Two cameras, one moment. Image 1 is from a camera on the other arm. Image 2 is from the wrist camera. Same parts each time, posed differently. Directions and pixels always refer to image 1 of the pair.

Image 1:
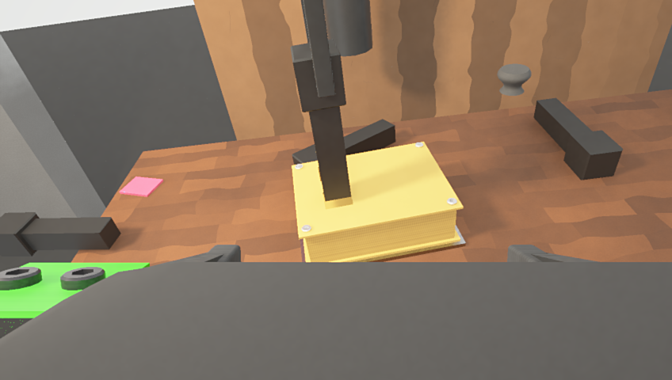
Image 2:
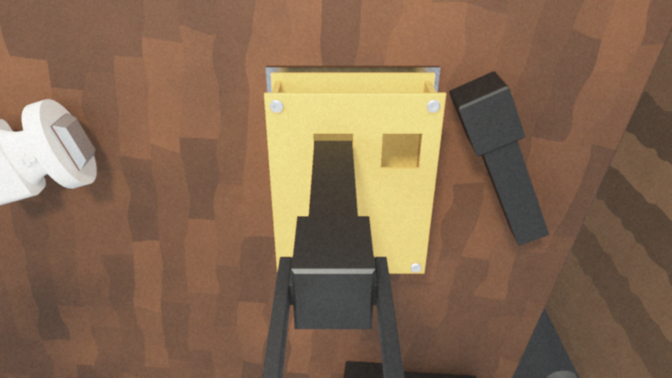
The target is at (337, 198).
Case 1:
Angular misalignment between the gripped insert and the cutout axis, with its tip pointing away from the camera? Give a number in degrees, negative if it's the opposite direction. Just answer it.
0.0
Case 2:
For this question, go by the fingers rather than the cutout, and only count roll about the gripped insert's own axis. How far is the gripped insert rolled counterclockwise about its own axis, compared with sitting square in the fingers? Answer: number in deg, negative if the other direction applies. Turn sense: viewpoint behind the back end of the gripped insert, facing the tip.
0.0
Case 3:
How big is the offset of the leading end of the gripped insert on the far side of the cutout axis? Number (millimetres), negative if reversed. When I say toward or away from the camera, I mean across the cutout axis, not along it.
0.0
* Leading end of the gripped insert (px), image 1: (336, 191)
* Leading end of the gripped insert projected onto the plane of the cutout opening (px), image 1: (337, 198)
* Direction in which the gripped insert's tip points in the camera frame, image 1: [0.12, 0.78, 0.61]

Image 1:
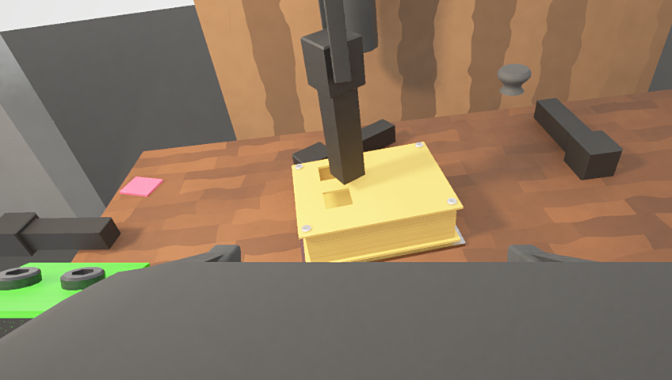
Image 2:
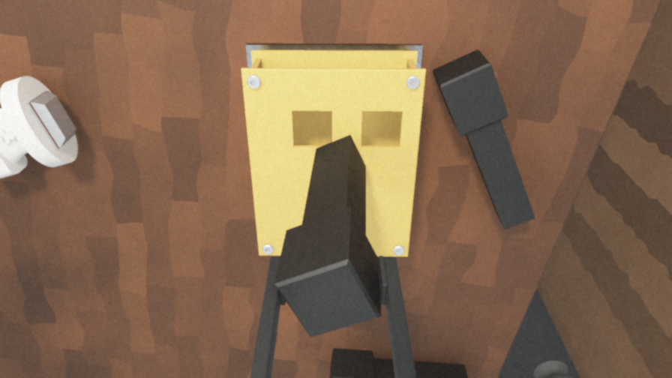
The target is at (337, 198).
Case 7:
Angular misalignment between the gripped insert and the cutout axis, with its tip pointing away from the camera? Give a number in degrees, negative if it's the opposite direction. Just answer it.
2.3
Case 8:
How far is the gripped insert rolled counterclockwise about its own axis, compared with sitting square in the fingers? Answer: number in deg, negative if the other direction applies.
25.2
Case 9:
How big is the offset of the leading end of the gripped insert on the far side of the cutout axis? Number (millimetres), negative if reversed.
14.4
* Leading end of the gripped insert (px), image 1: (347, 174)
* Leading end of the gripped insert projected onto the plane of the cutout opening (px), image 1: (348, 184)
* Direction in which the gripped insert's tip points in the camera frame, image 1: [0.11, 0.76, 0.64]

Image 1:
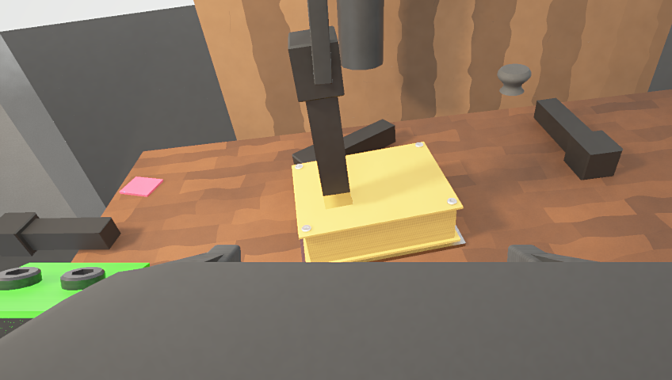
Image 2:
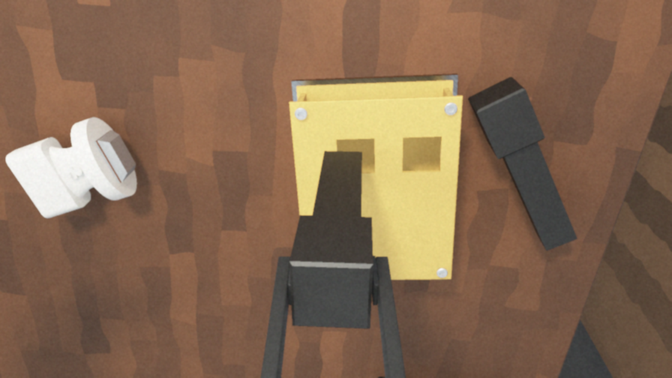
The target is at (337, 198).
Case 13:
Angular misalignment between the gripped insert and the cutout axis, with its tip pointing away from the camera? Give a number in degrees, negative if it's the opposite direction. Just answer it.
0.0
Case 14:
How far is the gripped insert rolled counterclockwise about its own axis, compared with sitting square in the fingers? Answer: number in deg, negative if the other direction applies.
-0.1
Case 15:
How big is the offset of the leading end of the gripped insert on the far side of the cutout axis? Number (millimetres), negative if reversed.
-6.0
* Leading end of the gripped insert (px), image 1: (335, 186)
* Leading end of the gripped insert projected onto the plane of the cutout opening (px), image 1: (338, 203)
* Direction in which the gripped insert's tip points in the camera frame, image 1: [0.12, 0.78, 0.61]

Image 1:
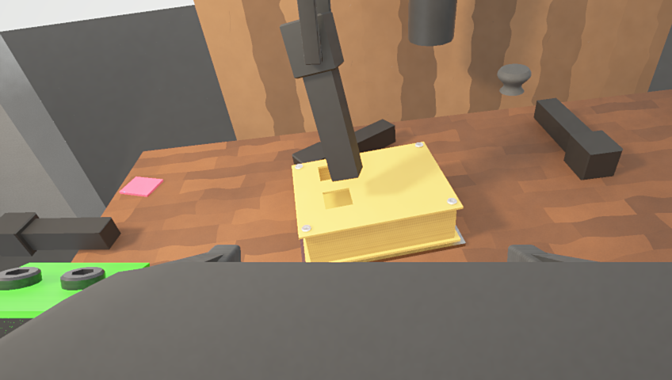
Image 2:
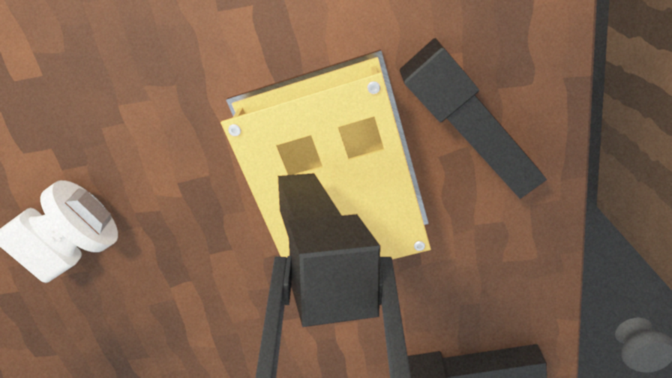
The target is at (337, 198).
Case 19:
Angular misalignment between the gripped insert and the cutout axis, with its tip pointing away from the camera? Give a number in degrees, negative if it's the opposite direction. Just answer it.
-15.2
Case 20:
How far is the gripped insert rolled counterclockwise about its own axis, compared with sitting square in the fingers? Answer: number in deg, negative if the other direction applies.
1.0
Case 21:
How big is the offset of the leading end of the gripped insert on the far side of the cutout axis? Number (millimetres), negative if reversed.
-2.6
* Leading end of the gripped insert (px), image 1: (347, 174)
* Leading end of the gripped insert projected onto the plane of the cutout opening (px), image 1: (351, 198)
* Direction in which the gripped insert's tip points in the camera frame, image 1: [0.25, 0.89, 0.38]

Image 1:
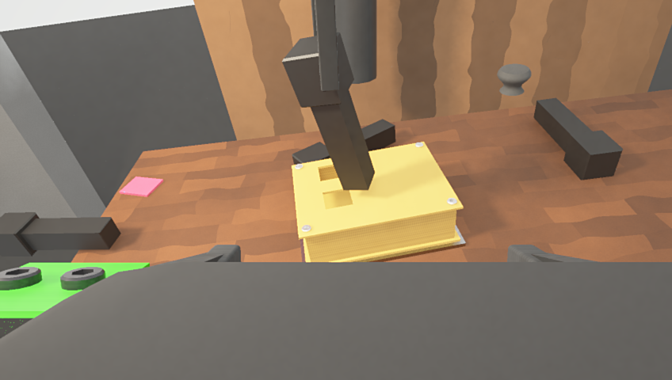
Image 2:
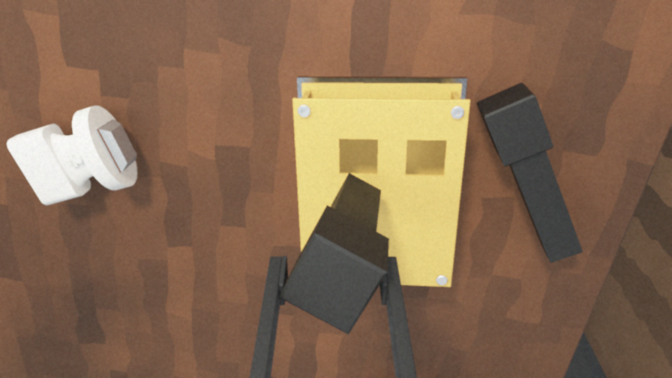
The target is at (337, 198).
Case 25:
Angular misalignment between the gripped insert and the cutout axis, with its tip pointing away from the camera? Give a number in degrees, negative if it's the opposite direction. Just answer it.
2.4
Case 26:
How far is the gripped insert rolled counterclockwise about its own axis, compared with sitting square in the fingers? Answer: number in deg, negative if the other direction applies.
-27.7
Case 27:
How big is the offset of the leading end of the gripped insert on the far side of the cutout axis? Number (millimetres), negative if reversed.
0.9
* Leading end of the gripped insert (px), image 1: (359, 181)
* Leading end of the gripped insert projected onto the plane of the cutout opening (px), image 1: (361, 194)
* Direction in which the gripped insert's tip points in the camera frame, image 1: [0.30, 0.72, 0.63]
